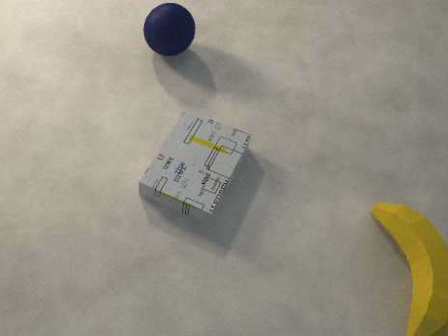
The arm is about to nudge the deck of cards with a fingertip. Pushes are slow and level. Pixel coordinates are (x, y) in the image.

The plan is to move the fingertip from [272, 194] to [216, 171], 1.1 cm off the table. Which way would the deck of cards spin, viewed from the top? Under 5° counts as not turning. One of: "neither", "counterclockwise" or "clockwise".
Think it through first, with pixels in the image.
In the image, it goes mostly left.
The center of mass is at [196, 164].
The push's line passes through the center of mass.
Pushing left, through the center of mass, slides it with almost no turn.
Answer: neither
